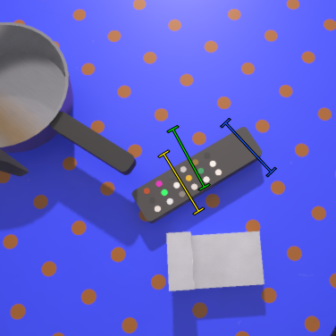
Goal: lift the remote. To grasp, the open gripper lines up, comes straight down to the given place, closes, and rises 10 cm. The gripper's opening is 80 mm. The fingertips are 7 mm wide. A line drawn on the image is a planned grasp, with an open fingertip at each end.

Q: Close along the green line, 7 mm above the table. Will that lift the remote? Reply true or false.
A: false
